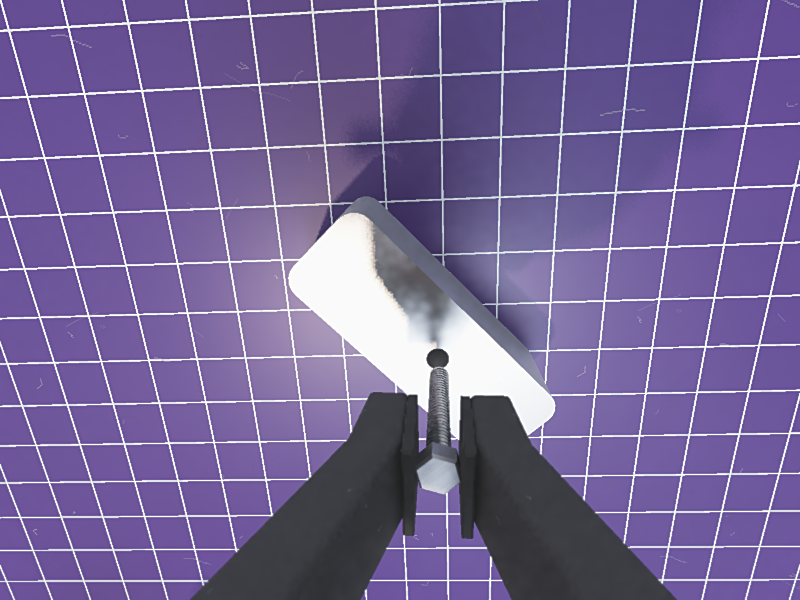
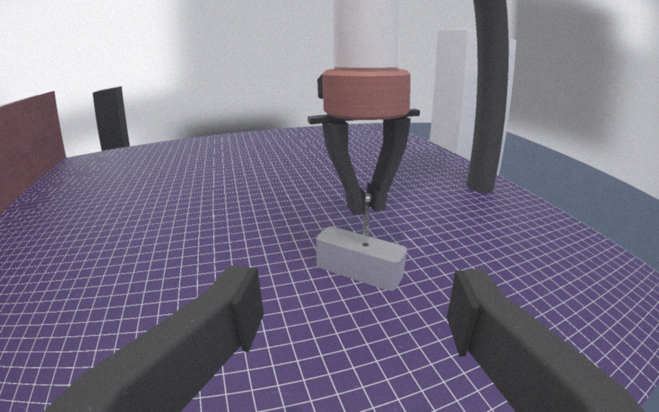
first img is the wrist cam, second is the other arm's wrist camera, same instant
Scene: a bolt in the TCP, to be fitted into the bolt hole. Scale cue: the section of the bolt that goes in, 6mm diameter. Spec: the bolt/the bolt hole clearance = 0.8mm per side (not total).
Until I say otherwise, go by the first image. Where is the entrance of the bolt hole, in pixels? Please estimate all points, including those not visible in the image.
(437, 359)

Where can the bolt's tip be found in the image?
(439, 374)

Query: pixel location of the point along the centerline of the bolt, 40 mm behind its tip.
(438, 462)

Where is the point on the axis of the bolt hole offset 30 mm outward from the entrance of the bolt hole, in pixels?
(442, 410)

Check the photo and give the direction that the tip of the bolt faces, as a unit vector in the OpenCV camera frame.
[0.08, -0.33, 0.94]

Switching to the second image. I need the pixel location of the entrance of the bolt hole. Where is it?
(365, 244)

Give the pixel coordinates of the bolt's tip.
(366, 235)

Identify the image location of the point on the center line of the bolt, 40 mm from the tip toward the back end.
(366, 199)

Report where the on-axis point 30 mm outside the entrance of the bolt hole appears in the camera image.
(367, 219)

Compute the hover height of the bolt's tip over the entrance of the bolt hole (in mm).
11.4 mm

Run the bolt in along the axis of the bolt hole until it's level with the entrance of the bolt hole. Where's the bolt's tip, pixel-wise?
(365, 244)

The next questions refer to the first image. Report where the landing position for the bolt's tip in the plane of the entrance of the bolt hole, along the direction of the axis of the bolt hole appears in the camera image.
(437, 357)

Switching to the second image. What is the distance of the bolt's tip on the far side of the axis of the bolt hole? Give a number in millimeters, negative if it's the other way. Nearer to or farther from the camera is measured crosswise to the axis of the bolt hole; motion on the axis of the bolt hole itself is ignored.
0.4

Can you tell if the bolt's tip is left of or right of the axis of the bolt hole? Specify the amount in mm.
Left, 0.2 mm

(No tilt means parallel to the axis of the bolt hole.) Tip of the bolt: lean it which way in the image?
Left

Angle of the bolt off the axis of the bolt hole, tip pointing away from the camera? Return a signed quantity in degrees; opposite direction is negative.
1
